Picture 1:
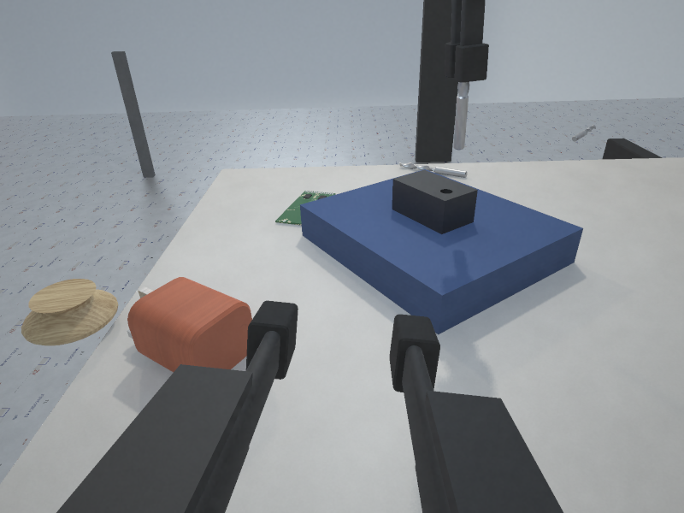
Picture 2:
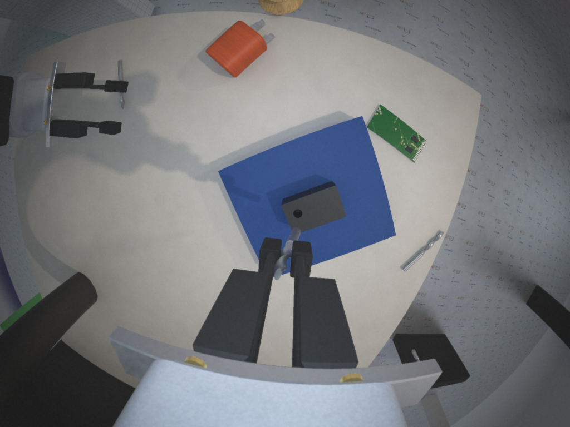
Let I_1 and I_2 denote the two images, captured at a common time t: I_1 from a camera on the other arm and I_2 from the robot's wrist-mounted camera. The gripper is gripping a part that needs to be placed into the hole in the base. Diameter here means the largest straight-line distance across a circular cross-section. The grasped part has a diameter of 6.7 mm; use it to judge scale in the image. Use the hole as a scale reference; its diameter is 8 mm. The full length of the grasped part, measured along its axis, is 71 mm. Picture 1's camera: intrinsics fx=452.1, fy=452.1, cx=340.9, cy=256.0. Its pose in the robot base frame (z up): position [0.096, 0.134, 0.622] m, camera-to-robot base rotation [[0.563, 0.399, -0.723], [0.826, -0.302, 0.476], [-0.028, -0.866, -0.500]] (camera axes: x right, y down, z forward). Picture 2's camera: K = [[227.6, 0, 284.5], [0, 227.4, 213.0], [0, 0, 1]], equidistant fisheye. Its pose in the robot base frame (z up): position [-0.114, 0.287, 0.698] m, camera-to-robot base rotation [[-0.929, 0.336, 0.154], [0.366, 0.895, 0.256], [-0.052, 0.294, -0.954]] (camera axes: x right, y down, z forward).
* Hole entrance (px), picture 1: [446, 191]
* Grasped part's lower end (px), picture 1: [458, 148]
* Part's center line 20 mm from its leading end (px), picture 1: [461, 116]
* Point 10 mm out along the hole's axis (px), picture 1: [447, 176]
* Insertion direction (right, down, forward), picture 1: [0.03, 0.87, 0.50]
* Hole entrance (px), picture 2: [297, 213]
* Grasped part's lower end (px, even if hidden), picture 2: [296, 231]
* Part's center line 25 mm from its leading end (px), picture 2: [291, 241]
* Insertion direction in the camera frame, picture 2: [0.05, -0.29, 0.95]
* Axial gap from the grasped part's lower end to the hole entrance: 28.1 mm
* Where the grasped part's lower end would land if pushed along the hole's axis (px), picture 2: [296, 219]
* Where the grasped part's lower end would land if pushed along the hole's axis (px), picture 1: [454, 190]
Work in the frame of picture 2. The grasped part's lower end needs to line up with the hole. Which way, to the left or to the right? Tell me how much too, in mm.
1.0 mm right
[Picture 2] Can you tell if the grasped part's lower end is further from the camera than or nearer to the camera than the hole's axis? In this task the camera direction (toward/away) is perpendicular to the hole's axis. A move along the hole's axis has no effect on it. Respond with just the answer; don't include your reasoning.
Further
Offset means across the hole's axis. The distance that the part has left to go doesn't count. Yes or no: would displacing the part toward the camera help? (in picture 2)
Yes
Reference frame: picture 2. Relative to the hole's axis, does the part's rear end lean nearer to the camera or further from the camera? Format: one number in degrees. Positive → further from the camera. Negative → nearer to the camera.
-5
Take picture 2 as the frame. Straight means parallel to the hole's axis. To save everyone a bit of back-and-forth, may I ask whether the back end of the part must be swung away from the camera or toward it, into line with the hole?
Away
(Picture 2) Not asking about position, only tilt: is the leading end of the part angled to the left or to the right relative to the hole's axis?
Right
